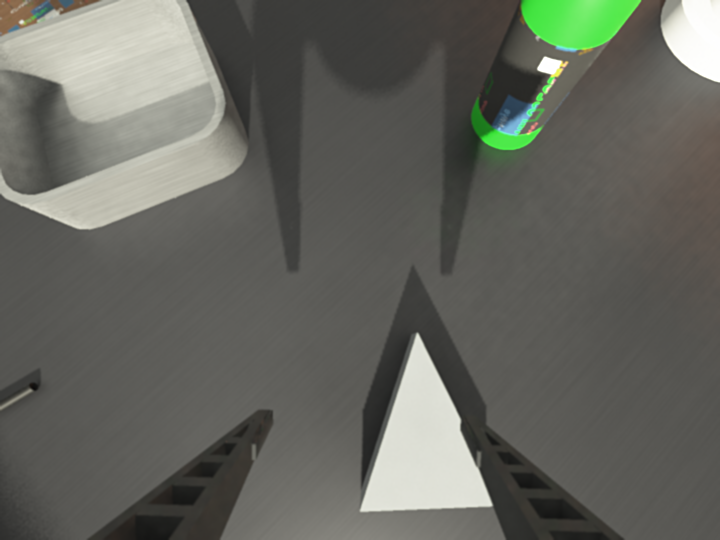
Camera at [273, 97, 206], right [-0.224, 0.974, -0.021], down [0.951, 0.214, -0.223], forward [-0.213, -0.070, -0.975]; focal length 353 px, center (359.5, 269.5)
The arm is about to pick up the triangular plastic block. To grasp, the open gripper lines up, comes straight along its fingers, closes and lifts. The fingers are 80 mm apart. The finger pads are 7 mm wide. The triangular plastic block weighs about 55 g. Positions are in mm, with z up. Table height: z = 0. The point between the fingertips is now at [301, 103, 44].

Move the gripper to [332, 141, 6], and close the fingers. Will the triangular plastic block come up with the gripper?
Yes.

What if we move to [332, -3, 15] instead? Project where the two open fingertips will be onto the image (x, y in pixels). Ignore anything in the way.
[74, 418] and [228, 423]

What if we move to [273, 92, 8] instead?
[286, 347] and [432, 350]

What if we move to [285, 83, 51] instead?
[235, 368] and [423, 373]
